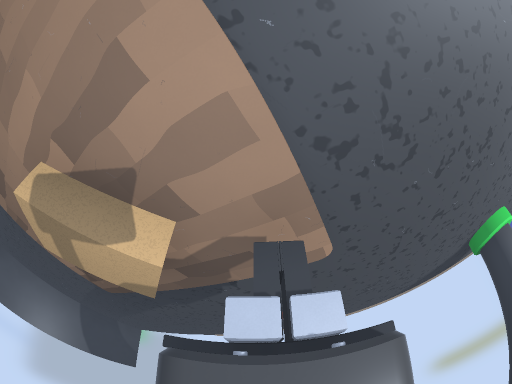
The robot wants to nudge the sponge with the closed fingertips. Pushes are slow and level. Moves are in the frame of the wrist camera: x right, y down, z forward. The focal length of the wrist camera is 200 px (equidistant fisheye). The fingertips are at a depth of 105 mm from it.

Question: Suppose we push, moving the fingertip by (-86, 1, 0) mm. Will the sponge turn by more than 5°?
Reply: No

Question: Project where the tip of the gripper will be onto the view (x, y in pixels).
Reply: (135, 244)
